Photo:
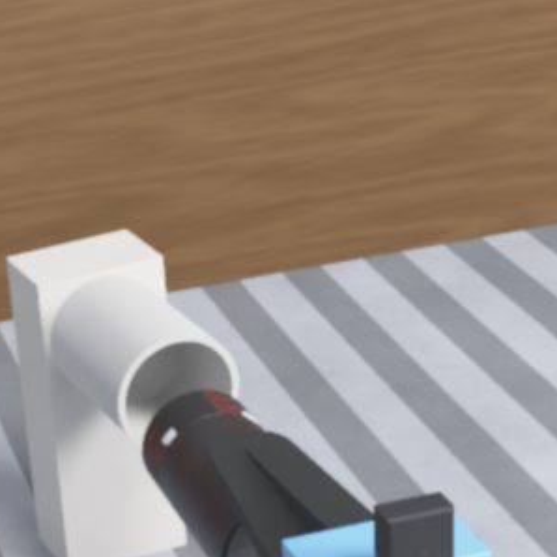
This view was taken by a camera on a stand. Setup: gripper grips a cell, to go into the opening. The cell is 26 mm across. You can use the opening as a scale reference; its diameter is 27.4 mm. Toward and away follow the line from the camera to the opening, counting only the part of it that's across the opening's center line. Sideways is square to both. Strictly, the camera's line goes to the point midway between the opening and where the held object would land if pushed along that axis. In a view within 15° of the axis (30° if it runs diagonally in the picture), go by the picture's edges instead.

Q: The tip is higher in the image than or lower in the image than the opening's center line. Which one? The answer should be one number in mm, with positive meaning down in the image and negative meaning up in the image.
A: +5.2
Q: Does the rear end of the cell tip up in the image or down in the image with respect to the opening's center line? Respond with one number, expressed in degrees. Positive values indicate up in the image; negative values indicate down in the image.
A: -6
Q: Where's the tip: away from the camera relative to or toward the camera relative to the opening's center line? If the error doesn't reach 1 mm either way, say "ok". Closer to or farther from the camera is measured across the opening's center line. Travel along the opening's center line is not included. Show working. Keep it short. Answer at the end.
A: Tip at x=196, y=441, opening at x=179, y=395
Gap along the axis ≈ 25.0 mm
Pushed straight in, it lands at x=151, y=399
Its miss has a component of 17.3 px toward the camera
Scale that way ≈ 3.59 px/mm
Offset = 17.3 / 3.59 = 4.8 mm
=> toward
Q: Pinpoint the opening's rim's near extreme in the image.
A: x=142, y=362
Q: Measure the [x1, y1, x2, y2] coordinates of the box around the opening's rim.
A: [125, 341, 232, 448]
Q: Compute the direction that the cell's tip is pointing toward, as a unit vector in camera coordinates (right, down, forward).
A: [-0.14, -0.40, 0.91]
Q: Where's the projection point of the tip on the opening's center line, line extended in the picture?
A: x=226, y=436
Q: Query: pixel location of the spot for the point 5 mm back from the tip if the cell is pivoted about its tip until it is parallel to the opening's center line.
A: x=206, y=450
